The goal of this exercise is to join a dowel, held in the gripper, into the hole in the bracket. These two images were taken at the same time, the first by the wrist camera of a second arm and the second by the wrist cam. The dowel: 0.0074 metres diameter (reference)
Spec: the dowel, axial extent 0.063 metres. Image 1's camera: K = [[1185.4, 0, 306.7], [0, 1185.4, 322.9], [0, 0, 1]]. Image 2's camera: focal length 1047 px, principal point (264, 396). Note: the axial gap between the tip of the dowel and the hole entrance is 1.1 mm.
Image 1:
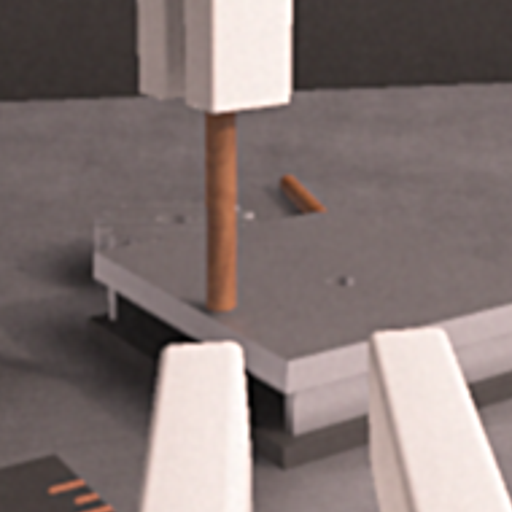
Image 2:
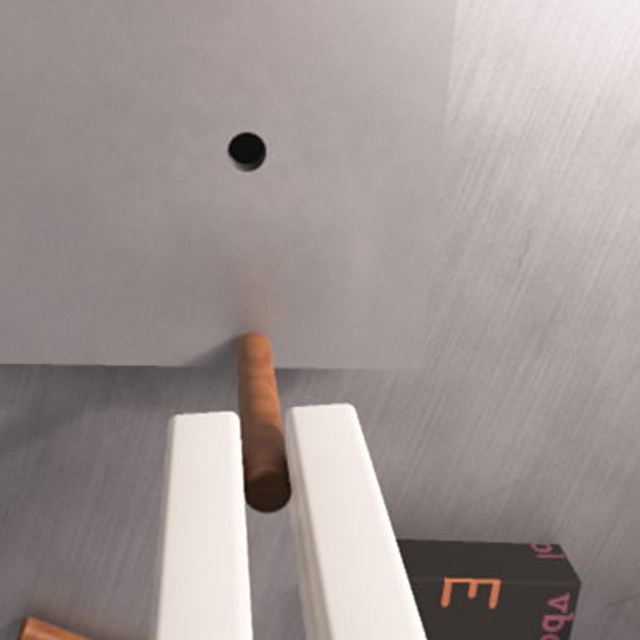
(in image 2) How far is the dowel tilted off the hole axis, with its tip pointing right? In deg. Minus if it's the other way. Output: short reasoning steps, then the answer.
Tip at (252, 348)
50 mm back along its center line: (263, 455)
If it were straight, that would be at (263, 455)
The difference has a component of 0.0 px left
At about 6.13 px/mm, that's 0.0 / 6.13 = 0.0 mm
Its rear end leans asin(0.0 / 50) = 0° that way
Final answer: 0
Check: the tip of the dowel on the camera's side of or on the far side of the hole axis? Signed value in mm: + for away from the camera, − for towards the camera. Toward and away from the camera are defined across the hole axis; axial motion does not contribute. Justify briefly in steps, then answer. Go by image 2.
Image 2: tip at (252, 348), hole at (246, 152)
Image 1: tip at (220, 306), hole at (341, 281)
Let g be the gap along the axis, d the offset away from image 2's camera, and s the offset to the right in image 2
s ≈ -3.7 mm
In image 2 it looks 39.1 mm out along the axis: 0.17 g + 0.98 d + 0.05 s = 39.1
In image 1 it looks -7.5 mm out along the axis: 0.95 g - 0.24 d - 0.22 s = -7.5
Solving: g = 1.3 mm, d = 39.9 mm
Final answer: 39.9
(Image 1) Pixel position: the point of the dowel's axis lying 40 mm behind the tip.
(220, 148)
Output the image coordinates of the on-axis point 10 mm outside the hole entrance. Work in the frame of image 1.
(343, 245)
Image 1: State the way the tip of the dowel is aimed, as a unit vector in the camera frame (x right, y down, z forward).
[-0.02, 0.93, 0.36]
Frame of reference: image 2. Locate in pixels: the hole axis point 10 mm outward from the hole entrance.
(248, 161)
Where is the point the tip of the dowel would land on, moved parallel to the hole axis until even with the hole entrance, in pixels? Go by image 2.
(252, 346)
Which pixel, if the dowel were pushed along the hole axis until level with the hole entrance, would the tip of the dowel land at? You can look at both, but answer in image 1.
(220, 311)
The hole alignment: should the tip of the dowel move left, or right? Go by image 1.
Right
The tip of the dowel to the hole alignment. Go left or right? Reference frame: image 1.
Right
